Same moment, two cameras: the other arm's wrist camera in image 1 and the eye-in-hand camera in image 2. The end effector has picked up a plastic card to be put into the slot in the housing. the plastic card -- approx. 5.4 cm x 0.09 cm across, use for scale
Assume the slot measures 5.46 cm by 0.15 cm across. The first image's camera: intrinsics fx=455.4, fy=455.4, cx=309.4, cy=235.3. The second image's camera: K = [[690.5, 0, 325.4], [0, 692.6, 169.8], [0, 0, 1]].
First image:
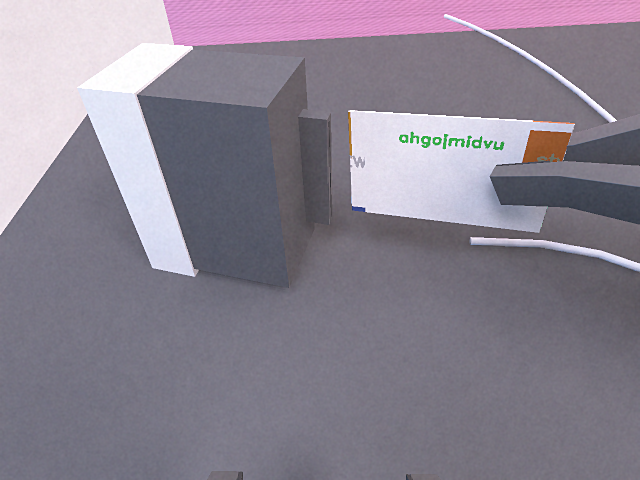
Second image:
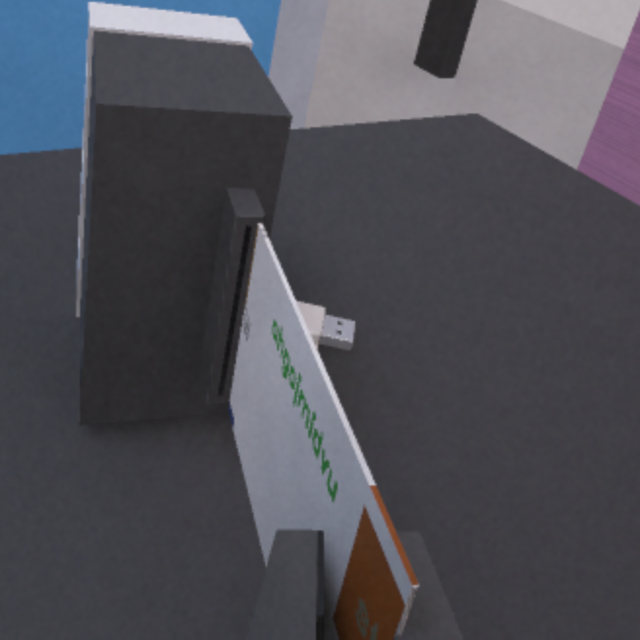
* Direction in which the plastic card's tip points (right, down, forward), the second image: [-0.29, -0.43, 0.85]
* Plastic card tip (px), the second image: (243, 321)
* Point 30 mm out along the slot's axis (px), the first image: (393, 181)
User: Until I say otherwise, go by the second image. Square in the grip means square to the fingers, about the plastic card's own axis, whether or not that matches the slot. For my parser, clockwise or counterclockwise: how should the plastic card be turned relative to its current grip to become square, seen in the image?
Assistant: counterclockwise
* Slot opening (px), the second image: (233, 316)
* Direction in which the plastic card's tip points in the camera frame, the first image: [-0.95, -0.13, 0.28]
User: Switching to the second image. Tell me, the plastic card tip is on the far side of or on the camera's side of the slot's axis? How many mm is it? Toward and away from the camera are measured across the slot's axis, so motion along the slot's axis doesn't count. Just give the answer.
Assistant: 6.1 mm to the camera's side
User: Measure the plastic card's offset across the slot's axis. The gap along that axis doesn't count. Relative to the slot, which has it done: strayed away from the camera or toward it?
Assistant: toward
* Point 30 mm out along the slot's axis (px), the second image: (258, 405)
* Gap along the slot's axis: 9.7 mm
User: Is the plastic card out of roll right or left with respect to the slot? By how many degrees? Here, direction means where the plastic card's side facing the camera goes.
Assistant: 0°
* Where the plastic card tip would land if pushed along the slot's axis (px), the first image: (329, 161)
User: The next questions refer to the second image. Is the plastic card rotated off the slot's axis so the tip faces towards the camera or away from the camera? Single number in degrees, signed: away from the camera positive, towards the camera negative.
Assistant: +3
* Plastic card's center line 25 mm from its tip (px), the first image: (404, 169)
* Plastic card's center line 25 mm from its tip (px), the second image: (267, 396)
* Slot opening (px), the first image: (330, 173)
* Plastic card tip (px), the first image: (350, 164)
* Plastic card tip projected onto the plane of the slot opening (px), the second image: (236, 296)
